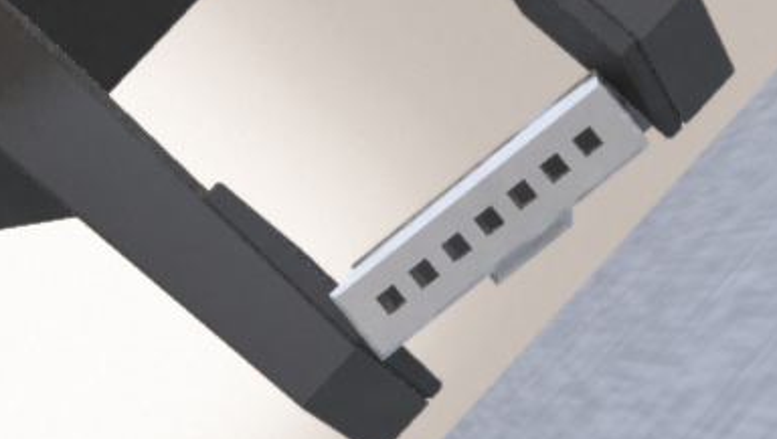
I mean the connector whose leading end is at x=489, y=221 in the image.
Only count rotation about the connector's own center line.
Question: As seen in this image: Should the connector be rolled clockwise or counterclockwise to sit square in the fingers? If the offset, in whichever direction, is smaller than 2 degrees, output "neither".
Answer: Counterclockwise
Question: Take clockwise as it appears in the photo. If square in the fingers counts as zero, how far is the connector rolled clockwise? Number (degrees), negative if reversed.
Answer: 8
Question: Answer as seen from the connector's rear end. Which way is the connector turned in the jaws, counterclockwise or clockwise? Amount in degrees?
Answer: Counterclockwise, 8 degrees
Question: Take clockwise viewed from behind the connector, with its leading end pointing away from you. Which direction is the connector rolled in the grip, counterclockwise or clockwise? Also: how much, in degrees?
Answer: Counterclockwise, 8 degrees
